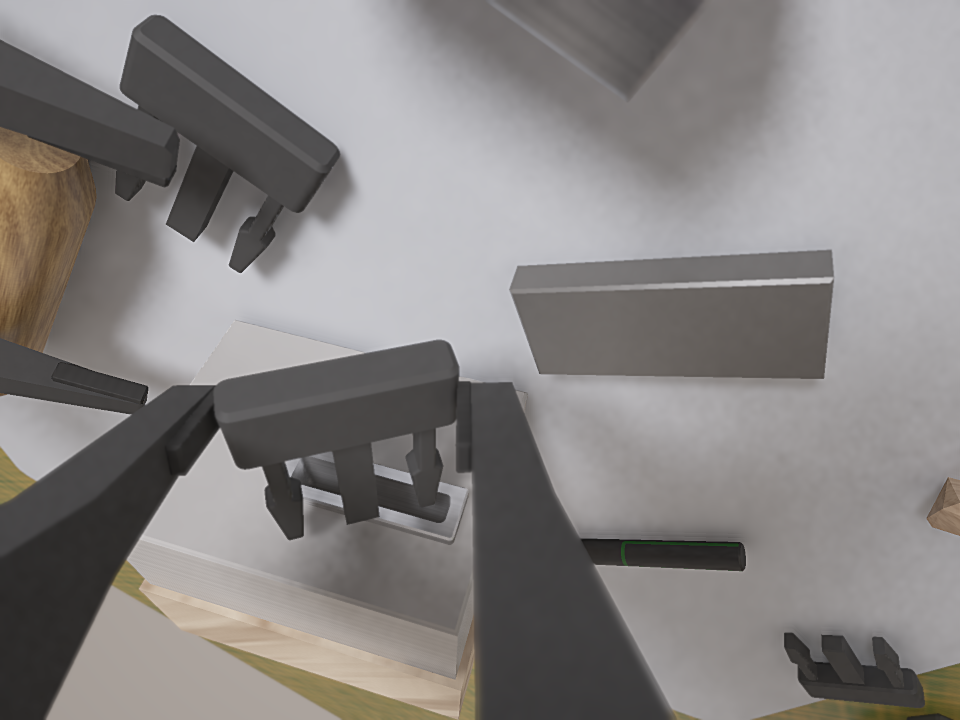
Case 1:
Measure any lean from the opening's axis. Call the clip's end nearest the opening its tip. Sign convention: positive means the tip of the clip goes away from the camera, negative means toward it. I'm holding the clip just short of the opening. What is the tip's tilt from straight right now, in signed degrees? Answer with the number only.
-2
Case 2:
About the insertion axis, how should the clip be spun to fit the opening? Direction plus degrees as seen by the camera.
CW 33°
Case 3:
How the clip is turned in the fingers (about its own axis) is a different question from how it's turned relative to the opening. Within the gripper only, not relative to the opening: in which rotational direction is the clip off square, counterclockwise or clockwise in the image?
Counterclockwise
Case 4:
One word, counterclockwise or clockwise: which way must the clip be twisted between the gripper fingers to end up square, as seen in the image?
clockwise
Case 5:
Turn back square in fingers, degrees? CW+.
+16°
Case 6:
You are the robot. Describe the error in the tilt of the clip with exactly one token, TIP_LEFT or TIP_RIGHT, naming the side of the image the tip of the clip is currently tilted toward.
TIP_LEFT
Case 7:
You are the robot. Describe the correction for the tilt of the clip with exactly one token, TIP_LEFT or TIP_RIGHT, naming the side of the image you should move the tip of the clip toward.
TIP_RIGHT
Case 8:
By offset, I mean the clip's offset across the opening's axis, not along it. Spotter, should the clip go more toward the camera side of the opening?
No
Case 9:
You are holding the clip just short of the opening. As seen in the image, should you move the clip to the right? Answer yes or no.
Yes
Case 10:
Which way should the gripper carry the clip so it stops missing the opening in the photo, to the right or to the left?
It should carry it to the right.
